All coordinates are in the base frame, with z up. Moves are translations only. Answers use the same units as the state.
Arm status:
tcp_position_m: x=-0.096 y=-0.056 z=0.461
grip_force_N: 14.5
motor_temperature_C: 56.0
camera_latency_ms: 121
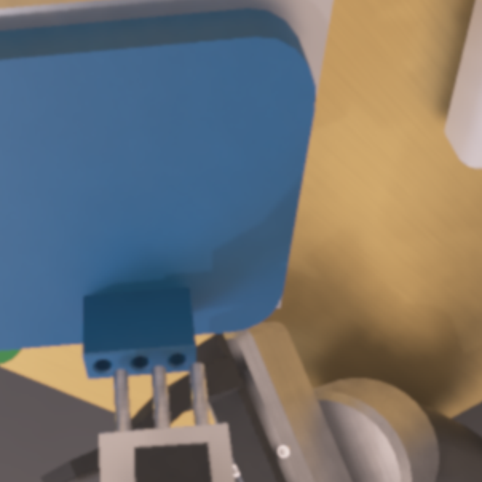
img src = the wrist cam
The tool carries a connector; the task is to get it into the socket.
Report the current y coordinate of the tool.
-0.056
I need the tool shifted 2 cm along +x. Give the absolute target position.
x=-0.076 y=-0.056 z=0.461
